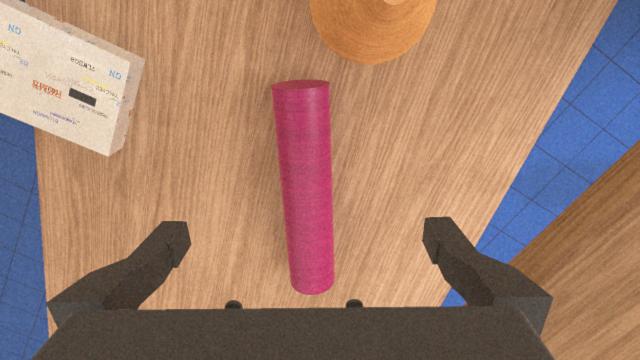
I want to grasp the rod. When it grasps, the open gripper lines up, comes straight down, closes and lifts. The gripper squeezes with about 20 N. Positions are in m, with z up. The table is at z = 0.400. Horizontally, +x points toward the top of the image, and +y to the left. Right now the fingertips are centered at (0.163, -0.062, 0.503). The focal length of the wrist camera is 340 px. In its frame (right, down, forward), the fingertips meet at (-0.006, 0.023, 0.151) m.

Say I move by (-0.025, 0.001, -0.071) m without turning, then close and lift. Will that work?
No.

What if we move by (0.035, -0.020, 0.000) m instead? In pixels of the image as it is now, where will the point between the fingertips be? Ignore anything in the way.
(353, 157)

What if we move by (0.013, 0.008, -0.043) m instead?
(294, 166)
